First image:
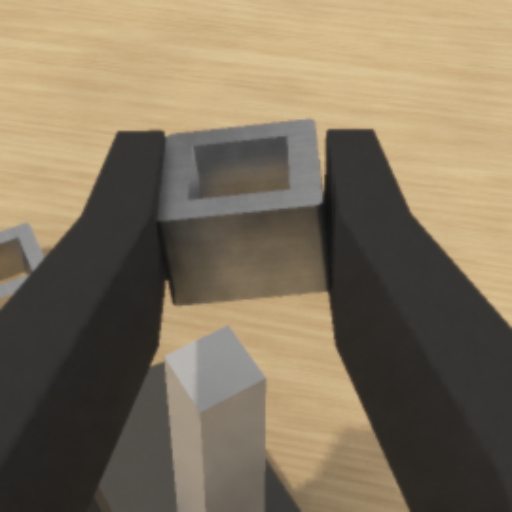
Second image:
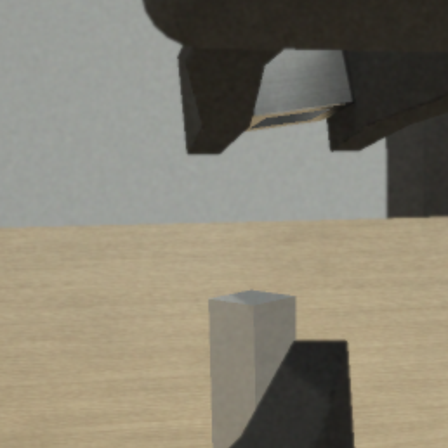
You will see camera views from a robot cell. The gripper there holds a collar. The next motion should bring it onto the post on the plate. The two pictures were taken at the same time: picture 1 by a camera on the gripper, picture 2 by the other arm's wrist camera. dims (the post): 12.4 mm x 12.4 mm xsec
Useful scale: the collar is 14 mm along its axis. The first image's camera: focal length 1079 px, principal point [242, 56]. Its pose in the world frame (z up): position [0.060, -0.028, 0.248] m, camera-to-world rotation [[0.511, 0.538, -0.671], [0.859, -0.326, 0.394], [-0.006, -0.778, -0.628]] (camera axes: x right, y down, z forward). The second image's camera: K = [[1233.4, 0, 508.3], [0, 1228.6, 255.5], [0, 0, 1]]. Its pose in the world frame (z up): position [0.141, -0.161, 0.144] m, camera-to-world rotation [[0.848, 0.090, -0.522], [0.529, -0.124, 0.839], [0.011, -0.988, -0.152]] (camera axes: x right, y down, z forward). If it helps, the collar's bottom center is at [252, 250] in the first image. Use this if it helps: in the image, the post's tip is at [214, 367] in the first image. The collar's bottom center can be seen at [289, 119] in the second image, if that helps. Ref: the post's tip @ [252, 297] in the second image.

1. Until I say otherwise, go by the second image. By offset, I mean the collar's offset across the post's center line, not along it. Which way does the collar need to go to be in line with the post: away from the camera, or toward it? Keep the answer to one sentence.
It needs to go away from the camera.
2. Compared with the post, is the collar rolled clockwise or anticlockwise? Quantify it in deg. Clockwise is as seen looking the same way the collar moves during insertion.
Clockwise, 31°
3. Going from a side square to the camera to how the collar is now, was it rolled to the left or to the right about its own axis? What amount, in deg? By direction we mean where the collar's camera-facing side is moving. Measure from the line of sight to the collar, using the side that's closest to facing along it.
Right, 18°
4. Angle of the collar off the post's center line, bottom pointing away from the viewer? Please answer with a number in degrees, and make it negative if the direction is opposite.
-10
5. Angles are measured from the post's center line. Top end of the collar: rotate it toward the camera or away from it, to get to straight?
Toward
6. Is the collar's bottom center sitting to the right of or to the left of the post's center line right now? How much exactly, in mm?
Right, 7.9 mm
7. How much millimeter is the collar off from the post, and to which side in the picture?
7.9 mm to the right
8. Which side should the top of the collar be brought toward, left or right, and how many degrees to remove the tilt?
Right, 10°
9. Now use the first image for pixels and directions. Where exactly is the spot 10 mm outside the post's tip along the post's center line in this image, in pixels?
[213, 329]
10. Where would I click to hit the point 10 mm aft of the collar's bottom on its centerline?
[243, 191]
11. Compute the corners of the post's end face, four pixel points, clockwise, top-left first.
[164, 356], [228, 324], [266, 378], [200, 412]
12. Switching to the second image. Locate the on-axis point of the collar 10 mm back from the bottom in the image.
[278, 69]
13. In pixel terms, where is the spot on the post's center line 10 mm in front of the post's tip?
[251, 249]
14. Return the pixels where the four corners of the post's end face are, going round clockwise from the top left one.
[208, 298], [251, 289], [295, 296], [253, 305]
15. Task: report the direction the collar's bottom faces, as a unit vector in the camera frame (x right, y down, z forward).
[0.20, 0.98, 0.02]
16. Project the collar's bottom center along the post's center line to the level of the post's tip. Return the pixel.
[292, 300]
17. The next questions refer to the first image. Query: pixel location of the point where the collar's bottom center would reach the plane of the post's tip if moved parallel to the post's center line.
[252, 402]
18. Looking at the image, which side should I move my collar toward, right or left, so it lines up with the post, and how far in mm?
Left, 6.1 mm
